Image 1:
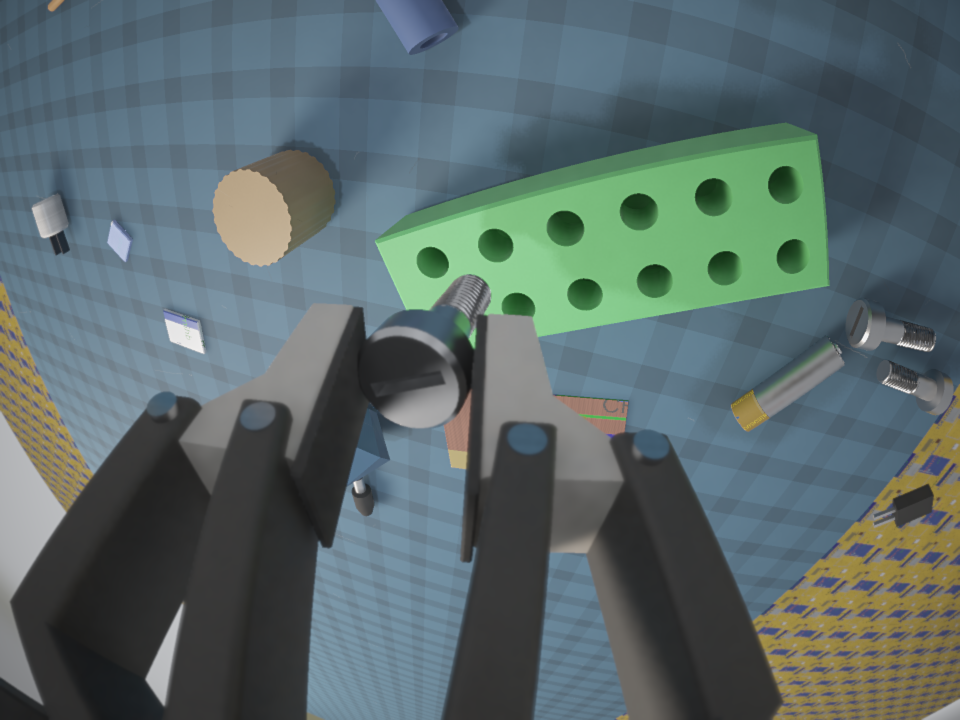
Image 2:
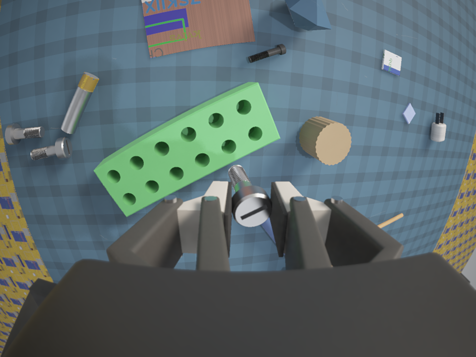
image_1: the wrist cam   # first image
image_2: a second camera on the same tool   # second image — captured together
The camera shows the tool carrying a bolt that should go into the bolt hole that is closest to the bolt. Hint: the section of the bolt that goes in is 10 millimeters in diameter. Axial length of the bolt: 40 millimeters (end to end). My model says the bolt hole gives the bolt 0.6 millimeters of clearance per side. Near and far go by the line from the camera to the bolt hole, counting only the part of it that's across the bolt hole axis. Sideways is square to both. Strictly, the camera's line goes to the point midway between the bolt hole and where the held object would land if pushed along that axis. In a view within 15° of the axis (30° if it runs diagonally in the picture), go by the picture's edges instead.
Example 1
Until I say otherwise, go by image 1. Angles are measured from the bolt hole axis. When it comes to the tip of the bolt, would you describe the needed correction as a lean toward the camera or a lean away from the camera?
Toward
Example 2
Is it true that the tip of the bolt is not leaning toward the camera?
Yes
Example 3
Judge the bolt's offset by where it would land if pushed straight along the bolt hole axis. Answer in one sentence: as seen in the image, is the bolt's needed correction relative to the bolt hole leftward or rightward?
Its needed correction is leftward.
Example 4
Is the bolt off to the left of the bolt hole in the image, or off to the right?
It's off to the right.
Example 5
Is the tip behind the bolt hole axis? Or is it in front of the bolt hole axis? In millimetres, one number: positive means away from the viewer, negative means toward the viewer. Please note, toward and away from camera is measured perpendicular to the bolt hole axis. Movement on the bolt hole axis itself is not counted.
-5.0
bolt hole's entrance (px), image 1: [495, 245]
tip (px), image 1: [471, 293]
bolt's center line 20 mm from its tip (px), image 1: [445, 330]
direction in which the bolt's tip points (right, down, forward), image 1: [0.24, -0.47, 0.85]
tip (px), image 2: [236, 171]
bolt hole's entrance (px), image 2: [228, 146]
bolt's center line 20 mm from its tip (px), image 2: [243, 189]
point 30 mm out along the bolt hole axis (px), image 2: [237, 159]
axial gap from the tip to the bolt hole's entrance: 40.3 mm
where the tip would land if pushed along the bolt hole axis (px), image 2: [224, 152]
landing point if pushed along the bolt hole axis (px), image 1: [506, 234]
